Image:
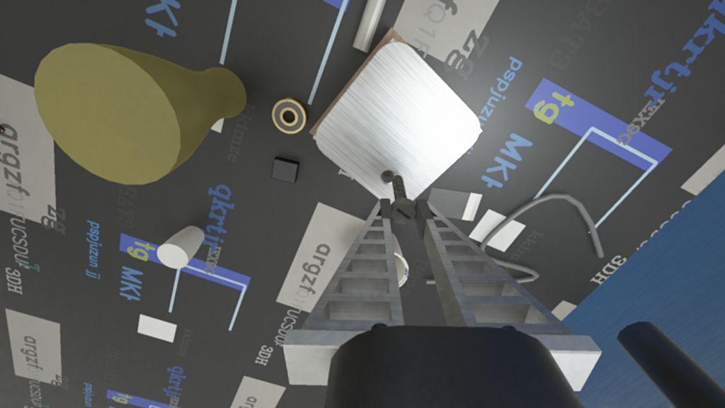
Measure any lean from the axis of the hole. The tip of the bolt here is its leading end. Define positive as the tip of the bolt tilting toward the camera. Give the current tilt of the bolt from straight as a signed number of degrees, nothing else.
6
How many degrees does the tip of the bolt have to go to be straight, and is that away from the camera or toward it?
6°, away from the camera
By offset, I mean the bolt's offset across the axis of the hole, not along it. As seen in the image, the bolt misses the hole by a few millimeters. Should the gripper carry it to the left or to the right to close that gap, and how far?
To the left, 6 mm
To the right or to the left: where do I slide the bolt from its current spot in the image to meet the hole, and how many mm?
To the left, 6 mm
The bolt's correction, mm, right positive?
-6 mm
